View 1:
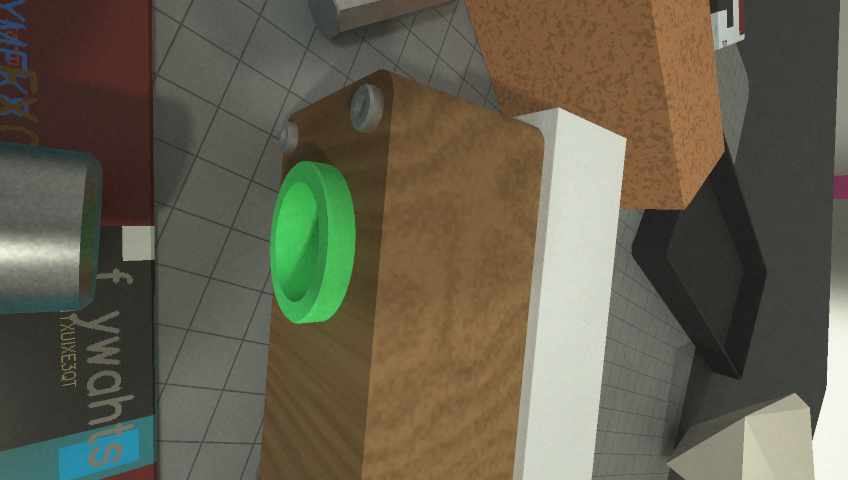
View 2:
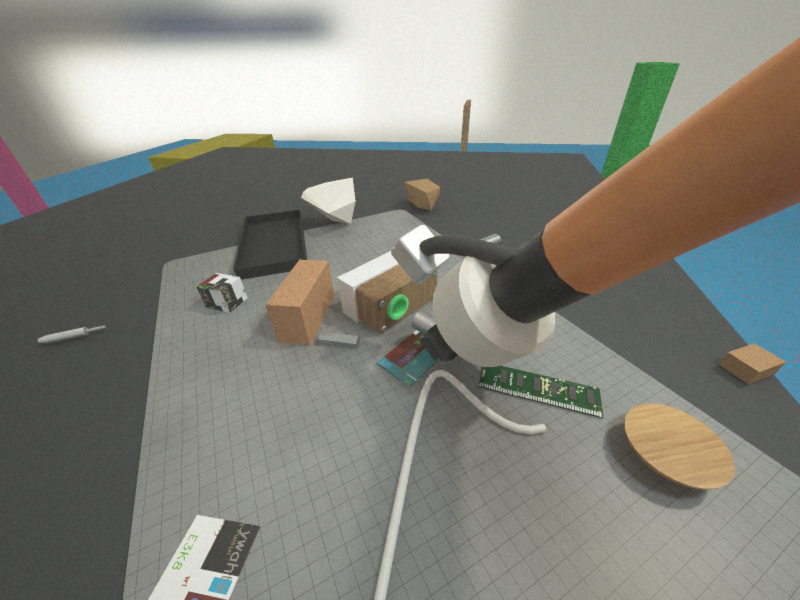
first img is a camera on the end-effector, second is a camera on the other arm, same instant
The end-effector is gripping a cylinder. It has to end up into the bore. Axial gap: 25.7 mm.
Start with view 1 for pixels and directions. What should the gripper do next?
It's lined up and straight, so slide it straight in.
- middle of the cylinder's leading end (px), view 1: x=97, y=232
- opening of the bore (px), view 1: x=294, y=241
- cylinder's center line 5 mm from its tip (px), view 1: x=43, y=229
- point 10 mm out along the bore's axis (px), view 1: x=230, y=238
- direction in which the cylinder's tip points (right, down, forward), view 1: [0.78, 0.05, 0.62]
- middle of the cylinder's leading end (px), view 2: x=417, y=319
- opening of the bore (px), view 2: x=399, y=308
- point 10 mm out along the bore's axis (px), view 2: x=406, y=312
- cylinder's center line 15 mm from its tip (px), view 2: x=429, y=325
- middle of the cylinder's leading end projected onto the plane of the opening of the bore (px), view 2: x=399, y=308
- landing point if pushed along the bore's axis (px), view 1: x=294, y=241
